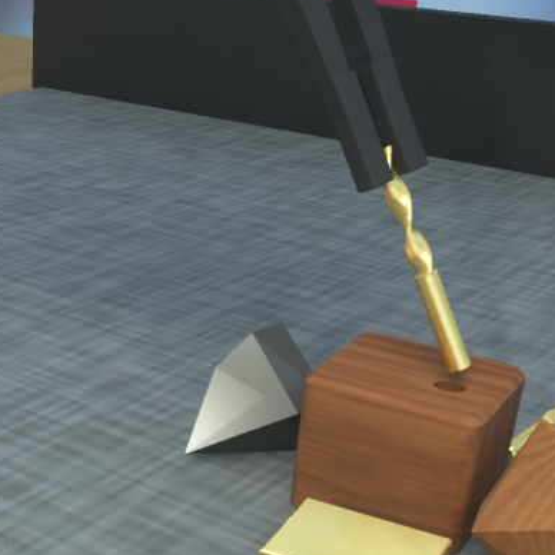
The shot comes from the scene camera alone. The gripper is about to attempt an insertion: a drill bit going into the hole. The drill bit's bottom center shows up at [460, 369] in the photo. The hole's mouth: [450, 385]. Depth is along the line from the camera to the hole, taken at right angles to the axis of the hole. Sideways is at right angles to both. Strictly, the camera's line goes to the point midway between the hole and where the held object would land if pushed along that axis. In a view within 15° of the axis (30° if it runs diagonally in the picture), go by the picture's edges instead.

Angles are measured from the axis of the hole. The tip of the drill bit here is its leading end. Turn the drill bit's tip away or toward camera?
away
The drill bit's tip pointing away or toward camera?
toward
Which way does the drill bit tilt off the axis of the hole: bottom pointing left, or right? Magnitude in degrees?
Right, 28 degrees
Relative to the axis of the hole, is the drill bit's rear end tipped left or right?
Left
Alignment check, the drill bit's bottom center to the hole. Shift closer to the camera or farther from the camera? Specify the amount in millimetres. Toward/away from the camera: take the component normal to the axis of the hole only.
Closer, 2.9 mm
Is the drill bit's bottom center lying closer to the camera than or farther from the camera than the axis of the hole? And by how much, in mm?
Farther, 2.9 mm
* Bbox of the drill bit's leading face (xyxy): [451, 366, 469, 373]
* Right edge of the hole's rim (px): [465, 387]
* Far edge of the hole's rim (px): [451, 379]
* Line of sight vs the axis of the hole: 68 degrees
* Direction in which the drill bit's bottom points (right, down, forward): [0.39, 0.91, 0.15]
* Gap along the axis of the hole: 4.8 mm
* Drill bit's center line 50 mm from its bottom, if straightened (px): [488, 219]
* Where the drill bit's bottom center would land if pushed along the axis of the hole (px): [458, 383]
